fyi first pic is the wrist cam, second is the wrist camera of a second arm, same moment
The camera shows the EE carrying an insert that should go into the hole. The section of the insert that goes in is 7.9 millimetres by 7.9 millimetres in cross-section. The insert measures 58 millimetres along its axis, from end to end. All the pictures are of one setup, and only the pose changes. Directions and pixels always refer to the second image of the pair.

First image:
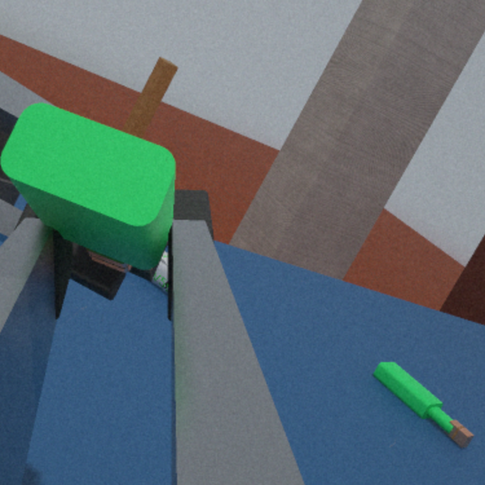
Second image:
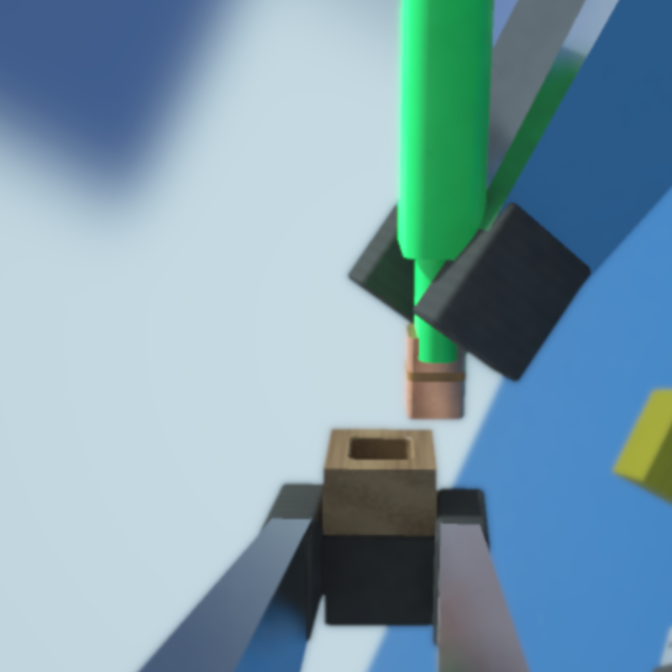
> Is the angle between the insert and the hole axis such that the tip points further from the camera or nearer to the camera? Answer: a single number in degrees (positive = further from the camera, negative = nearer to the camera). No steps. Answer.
0
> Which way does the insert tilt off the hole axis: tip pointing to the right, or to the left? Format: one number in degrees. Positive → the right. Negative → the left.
0
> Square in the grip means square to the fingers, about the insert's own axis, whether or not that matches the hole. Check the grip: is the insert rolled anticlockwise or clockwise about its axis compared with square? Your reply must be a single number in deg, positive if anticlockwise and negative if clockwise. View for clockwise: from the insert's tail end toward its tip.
-21
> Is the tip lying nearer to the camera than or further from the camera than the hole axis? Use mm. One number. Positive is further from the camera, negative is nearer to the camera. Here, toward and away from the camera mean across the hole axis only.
1
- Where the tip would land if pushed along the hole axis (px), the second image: (433, 446)
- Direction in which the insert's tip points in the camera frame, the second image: [-0.02, 0.97, 0.25]

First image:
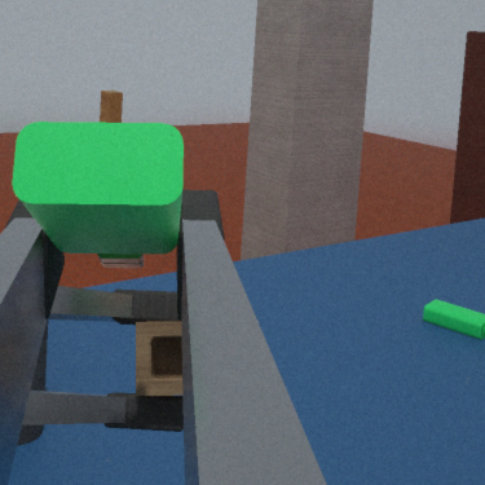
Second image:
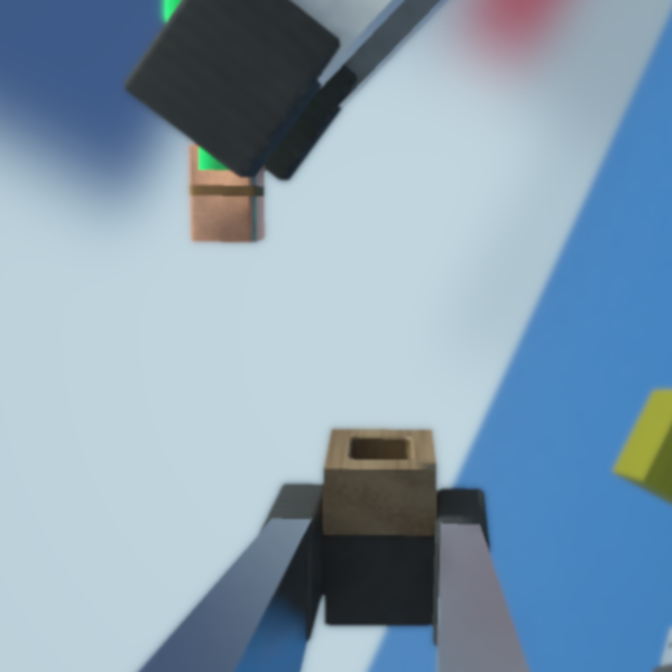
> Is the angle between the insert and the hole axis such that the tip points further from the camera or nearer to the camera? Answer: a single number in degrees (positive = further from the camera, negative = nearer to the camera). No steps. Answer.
-6
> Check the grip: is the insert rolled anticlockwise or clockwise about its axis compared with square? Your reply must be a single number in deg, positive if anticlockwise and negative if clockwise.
0
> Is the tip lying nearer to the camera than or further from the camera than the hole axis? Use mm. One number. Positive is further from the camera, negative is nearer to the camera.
-4
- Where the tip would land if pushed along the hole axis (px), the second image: (236, 463)
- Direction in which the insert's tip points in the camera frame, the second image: [-0.02, 0.99, 0.16]

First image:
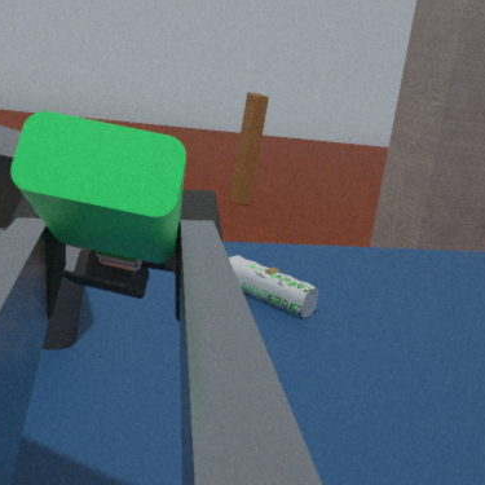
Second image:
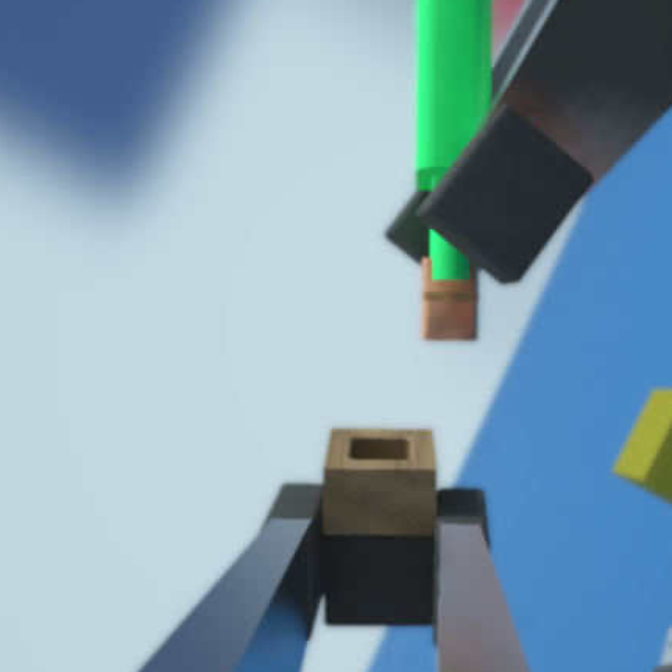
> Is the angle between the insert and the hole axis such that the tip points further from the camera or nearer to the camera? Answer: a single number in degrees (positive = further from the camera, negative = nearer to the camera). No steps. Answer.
-14
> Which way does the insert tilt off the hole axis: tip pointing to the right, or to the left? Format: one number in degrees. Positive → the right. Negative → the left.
1
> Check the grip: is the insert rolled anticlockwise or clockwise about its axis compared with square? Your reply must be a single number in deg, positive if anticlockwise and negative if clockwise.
-11
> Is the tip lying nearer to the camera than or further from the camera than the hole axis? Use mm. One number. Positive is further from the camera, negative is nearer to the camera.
7
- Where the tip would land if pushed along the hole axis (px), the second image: (446, 431)
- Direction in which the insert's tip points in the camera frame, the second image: [-0.01, 1.00, 0.01]

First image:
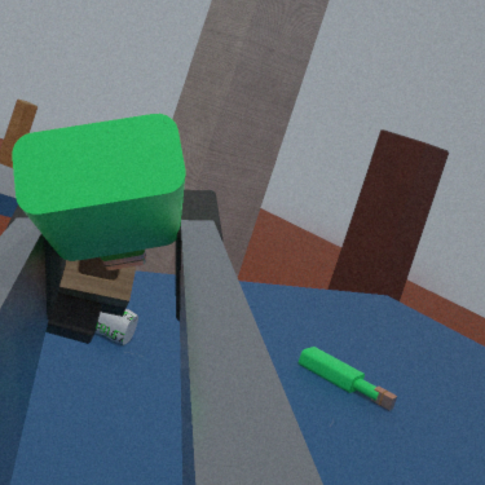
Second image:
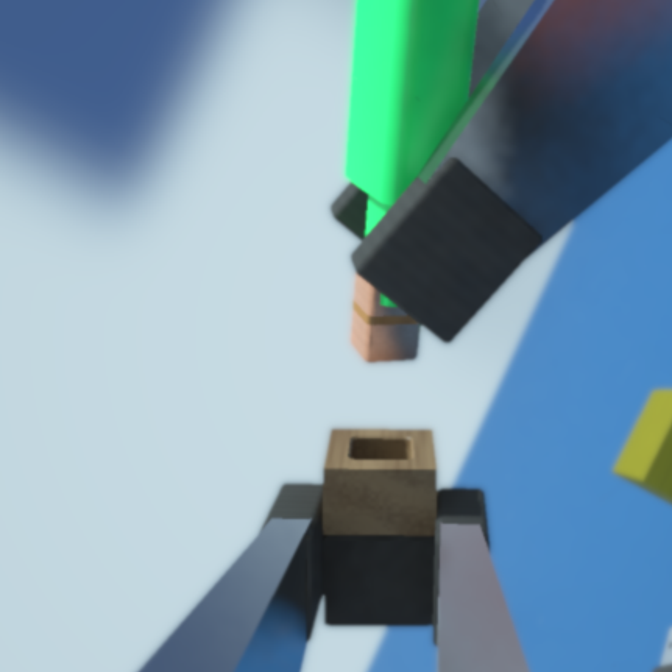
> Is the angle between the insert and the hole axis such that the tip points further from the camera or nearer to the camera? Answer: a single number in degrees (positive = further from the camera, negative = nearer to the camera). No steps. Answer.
6
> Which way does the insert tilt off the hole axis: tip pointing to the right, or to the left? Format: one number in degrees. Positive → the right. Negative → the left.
-4
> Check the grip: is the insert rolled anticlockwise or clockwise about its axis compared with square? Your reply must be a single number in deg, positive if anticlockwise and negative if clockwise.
10
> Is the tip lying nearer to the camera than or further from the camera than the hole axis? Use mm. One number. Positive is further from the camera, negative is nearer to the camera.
4
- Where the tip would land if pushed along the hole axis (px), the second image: (382, 437)
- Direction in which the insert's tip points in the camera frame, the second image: [-0.10, 0.93, 0.34]

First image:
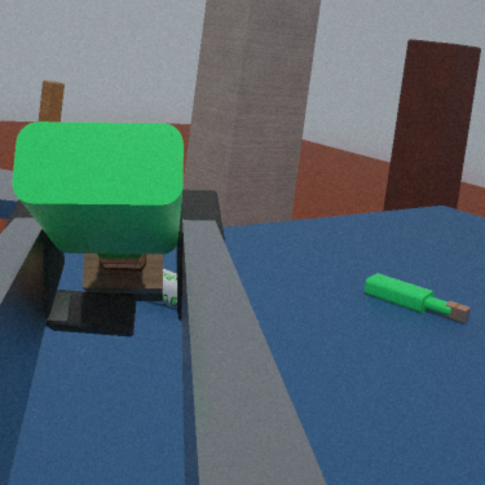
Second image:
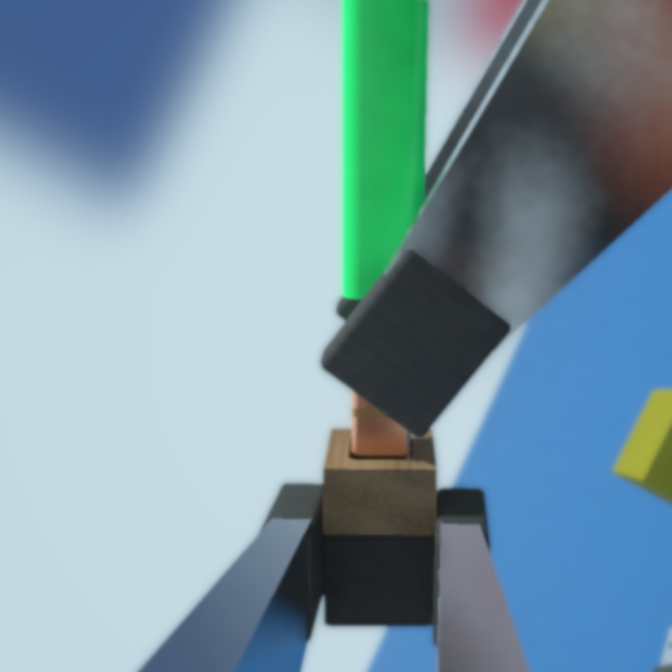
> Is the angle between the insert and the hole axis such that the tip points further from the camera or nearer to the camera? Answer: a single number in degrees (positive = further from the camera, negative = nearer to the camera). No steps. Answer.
0
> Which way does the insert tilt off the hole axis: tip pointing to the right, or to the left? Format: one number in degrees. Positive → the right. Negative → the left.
0
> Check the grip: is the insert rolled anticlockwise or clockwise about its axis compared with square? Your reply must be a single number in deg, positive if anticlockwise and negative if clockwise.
0
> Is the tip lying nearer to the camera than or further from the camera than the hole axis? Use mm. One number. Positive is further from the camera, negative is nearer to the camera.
0
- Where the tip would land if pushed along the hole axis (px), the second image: (381, 447)
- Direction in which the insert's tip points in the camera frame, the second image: [-0.02, 0.97, 0.25]

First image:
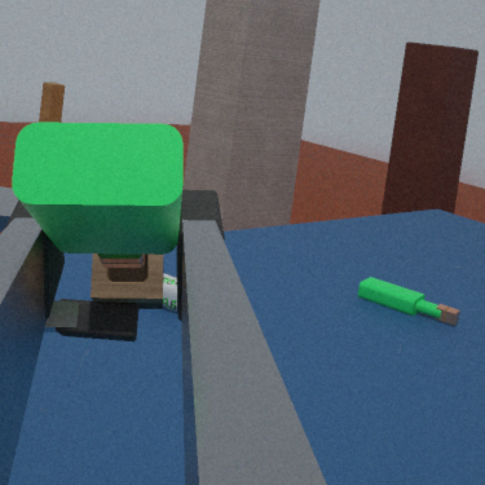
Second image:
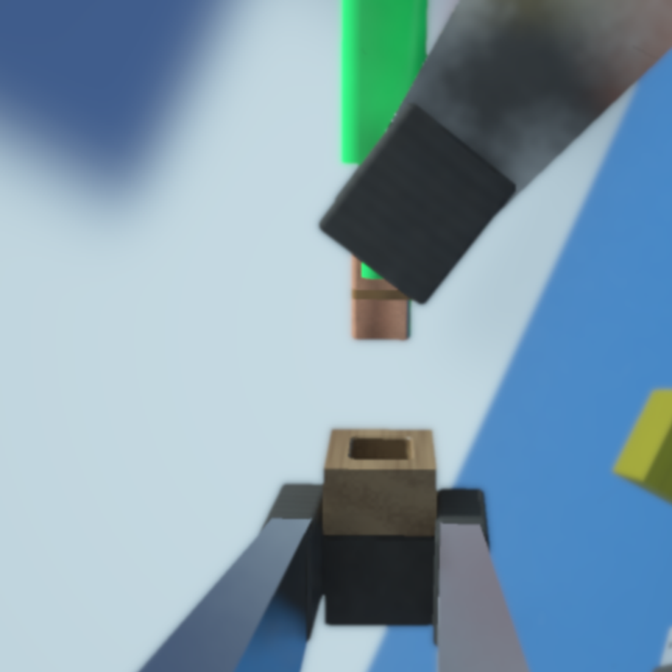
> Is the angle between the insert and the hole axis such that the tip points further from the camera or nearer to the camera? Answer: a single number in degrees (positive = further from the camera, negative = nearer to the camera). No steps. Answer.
0
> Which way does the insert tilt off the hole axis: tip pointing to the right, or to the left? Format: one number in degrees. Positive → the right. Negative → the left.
0
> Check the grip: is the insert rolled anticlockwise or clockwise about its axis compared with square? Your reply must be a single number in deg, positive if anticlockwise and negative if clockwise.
0
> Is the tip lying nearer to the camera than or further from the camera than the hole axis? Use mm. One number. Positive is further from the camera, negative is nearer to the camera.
0
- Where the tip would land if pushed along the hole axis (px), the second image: (380, 447)
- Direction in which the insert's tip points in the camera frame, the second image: [-0.03, 0.97, 0.25]
